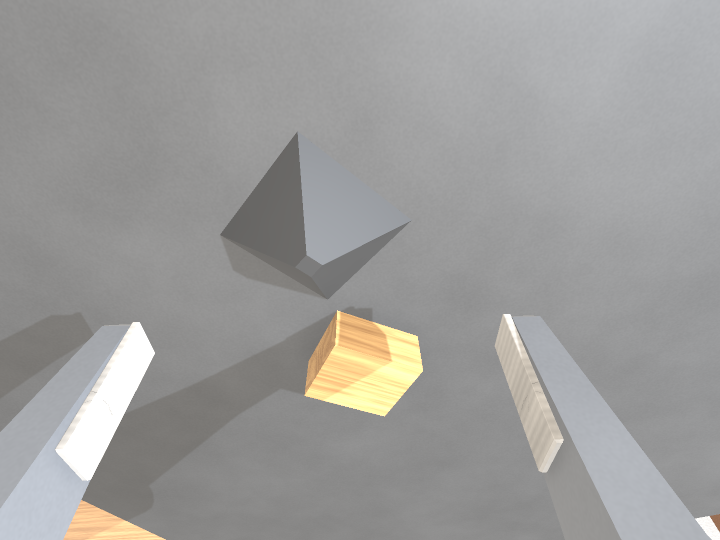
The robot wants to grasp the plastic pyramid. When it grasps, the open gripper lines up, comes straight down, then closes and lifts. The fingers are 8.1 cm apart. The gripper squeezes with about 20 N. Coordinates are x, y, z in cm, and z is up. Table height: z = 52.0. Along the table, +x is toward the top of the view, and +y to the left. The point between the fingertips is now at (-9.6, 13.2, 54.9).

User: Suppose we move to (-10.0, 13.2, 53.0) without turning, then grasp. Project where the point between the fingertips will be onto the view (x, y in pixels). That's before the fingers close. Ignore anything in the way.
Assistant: (326, 291)

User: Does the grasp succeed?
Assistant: No

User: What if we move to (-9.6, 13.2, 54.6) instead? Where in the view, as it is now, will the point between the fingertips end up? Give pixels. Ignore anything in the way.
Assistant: (323, 323)

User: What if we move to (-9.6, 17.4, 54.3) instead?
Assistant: (150, 315)

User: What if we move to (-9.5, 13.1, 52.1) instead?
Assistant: (333, 257)
